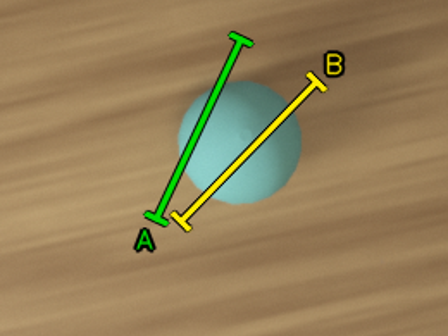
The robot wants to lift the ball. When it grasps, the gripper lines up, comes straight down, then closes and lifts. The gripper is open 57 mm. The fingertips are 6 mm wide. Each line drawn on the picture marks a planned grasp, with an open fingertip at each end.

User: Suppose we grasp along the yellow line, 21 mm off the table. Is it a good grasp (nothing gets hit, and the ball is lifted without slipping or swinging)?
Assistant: Yes
